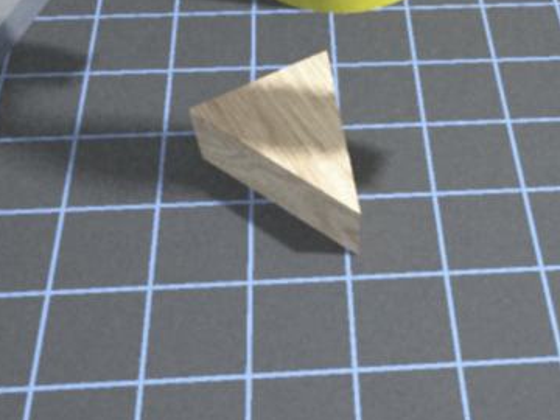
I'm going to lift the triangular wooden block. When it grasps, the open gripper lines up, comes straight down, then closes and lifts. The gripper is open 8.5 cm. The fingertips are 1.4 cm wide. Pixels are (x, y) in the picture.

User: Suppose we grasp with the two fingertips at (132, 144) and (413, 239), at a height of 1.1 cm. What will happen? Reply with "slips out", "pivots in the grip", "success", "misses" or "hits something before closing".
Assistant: success
